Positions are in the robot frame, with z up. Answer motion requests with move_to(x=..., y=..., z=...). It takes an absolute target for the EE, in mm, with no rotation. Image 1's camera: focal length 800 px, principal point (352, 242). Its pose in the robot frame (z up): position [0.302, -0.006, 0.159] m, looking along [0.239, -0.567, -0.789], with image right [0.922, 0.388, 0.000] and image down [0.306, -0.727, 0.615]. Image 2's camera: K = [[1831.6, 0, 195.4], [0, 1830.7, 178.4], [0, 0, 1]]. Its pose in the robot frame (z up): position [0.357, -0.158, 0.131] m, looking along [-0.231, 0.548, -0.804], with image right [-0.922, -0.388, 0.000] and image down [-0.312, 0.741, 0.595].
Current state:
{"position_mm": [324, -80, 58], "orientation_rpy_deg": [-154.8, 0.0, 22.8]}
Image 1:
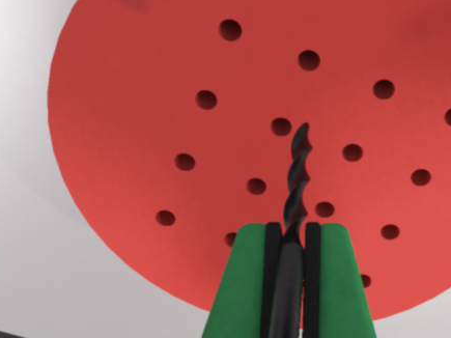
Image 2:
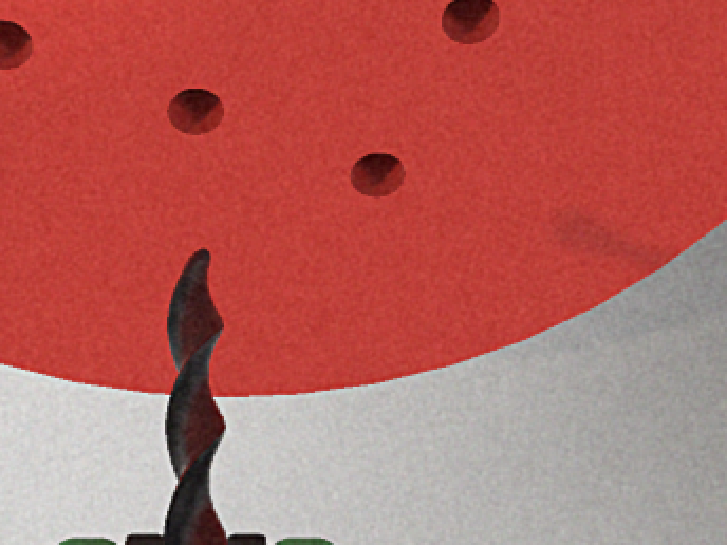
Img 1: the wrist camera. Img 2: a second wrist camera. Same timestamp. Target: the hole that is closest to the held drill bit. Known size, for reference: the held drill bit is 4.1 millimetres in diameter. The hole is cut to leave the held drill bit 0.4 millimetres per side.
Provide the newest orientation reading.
[-154.8, 0.0, 22.8]
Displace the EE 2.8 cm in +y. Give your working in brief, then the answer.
Now at [324, -80, 58]
Move by [0, 28, 0]
x: 324 + 0 = 324
y: -80 + 28 = -52
z: 58 + 0 = 58
Answer: move_to(x=324, y=-52, z=58)
